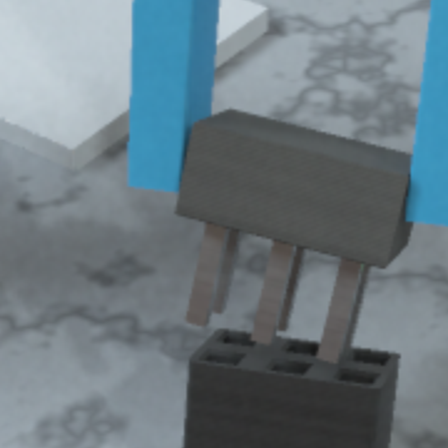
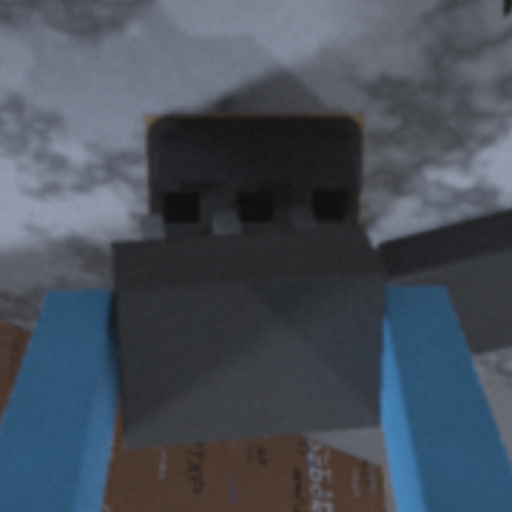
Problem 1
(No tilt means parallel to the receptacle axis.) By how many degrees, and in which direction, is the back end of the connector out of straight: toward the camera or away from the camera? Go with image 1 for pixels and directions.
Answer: 2°, away from the camera
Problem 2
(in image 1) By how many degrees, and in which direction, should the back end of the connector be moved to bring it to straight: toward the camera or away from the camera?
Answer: 2°, toward the camera
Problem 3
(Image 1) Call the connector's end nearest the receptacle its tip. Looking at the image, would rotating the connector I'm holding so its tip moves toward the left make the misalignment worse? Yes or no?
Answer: Yes
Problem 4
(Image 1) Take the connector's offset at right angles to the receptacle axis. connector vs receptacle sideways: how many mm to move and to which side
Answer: 5.0 mm, right
